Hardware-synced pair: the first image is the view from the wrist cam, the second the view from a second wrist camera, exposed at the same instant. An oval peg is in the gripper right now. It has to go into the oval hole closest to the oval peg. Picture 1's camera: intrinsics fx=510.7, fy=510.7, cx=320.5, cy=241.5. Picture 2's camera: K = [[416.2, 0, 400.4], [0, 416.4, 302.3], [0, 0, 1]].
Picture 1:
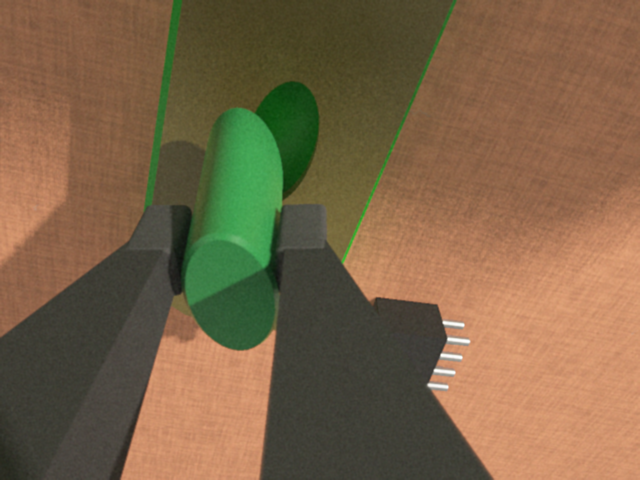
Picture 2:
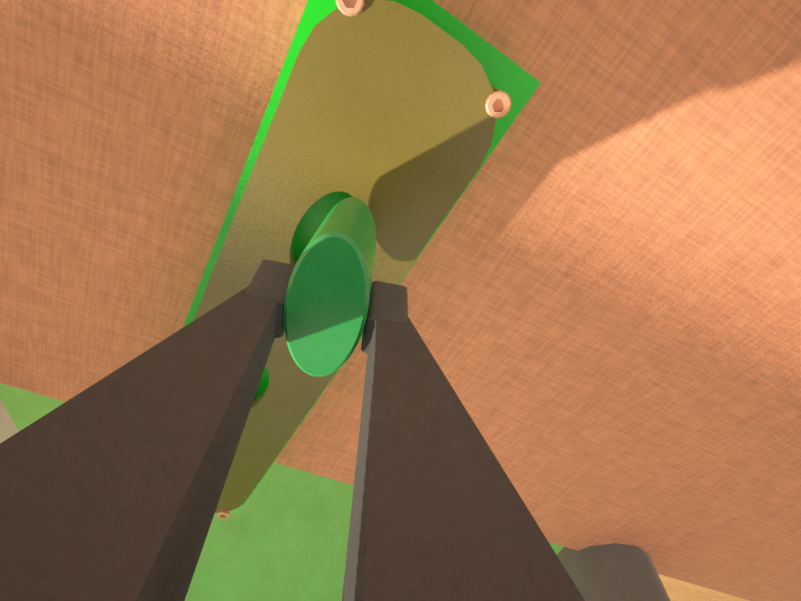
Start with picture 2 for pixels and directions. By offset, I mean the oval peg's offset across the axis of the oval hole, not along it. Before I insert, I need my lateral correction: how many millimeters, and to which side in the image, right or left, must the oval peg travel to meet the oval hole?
7 mm, left

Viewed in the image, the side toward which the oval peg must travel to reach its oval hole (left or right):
Left

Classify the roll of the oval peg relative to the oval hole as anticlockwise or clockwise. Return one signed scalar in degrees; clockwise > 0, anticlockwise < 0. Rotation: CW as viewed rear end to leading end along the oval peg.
-18

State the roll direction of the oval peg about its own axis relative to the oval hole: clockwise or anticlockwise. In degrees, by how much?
18° anticlockwise

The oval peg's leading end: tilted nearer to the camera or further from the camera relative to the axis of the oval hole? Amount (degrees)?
10° further

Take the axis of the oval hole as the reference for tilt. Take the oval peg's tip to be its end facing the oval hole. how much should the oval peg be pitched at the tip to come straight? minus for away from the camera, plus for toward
+10°
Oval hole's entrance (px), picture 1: (279, 147)
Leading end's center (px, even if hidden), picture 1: (245, 169)
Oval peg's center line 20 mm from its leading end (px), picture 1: (238, 235)
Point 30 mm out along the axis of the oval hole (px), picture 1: (269, 218)
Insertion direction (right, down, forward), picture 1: [-0.01, -0.57, 0.82]
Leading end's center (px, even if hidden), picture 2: (345, 254)
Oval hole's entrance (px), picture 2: (323, 239)
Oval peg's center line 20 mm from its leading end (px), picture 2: (336, 281)
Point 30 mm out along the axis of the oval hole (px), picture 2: (304, 299)
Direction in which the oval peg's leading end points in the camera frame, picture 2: [-0.02, -0.41, 0.91]
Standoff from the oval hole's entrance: 8 mm
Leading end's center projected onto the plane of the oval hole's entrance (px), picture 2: (348, 240)
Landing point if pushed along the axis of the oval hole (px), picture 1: (249, 153)
